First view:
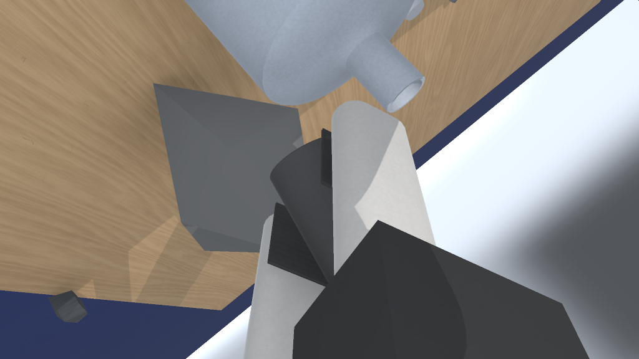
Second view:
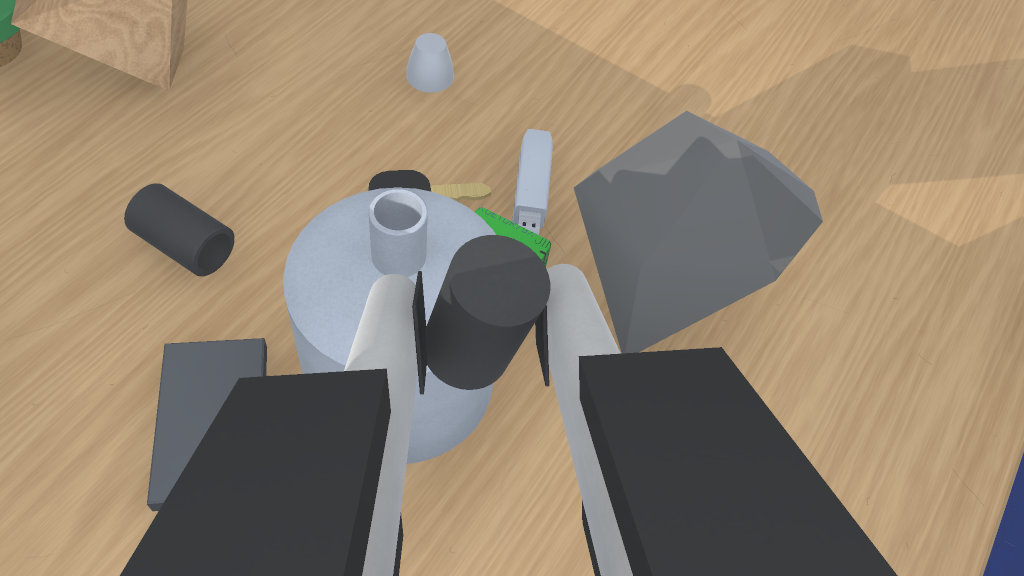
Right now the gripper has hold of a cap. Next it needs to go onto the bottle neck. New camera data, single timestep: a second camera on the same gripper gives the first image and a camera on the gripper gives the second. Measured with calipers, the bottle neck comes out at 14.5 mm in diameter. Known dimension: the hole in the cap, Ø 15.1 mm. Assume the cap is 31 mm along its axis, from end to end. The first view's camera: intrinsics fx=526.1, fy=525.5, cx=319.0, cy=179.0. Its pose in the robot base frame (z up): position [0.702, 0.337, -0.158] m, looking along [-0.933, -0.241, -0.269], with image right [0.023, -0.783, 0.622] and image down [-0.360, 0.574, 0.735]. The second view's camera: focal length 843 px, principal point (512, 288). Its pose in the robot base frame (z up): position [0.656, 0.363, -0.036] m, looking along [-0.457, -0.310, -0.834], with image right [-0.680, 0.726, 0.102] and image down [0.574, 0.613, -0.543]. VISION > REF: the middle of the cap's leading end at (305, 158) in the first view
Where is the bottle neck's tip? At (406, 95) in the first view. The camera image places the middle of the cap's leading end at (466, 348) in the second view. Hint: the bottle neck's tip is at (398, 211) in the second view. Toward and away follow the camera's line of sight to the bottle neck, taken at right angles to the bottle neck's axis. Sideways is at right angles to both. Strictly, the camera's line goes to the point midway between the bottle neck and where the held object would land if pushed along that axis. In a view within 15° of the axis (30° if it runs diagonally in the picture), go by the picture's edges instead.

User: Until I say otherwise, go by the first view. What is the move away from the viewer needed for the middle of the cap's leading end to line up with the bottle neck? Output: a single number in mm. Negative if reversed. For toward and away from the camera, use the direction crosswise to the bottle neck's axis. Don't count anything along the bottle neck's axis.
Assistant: 30.5
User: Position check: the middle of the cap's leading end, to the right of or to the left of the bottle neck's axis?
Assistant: Left
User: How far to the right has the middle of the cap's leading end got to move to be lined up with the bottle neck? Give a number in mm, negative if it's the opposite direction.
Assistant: 30.7
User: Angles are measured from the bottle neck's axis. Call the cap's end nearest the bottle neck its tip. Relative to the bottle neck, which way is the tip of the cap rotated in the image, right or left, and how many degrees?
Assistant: Right, 9 degrees
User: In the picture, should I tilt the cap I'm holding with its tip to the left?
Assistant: Yes
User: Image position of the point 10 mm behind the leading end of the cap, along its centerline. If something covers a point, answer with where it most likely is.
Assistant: (325, 193)
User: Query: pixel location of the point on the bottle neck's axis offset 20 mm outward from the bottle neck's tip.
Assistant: (454, 144)
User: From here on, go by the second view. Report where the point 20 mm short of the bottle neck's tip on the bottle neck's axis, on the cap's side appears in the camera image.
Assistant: (397, 156)
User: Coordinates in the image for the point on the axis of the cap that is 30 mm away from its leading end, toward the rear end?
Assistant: (498, 283)
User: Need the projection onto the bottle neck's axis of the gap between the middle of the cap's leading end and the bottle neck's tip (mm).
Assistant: 3.4 mm
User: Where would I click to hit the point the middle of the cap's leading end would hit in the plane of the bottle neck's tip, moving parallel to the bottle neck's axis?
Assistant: (465, 356)
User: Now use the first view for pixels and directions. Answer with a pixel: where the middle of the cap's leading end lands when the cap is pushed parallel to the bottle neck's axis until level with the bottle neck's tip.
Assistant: (296, 148)
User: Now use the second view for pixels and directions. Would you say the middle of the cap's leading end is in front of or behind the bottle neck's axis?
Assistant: In front
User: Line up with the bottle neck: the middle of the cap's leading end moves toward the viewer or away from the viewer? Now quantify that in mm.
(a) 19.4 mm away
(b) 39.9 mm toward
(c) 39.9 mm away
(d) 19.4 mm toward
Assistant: c
